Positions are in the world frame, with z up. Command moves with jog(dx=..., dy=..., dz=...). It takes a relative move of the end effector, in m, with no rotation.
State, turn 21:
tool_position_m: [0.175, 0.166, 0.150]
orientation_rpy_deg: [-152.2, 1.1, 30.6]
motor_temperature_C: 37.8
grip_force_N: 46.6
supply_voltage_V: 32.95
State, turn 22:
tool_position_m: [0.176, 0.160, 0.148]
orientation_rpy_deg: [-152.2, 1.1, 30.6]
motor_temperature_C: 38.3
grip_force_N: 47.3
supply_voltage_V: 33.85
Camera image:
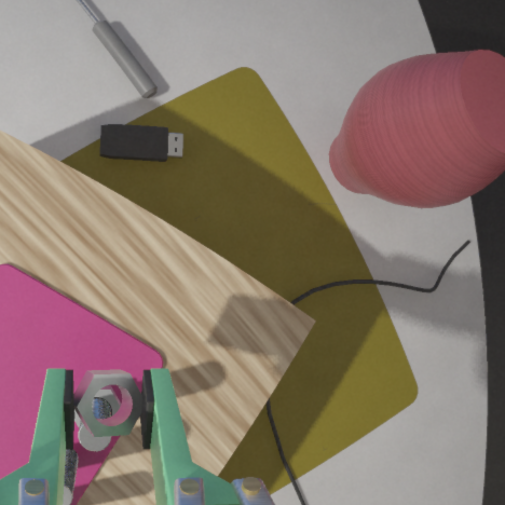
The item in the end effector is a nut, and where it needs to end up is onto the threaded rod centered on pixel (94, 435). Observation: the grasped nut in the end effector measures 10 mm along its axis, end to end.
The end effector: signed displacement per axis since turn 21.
[0.001, -0.006, -0.002]
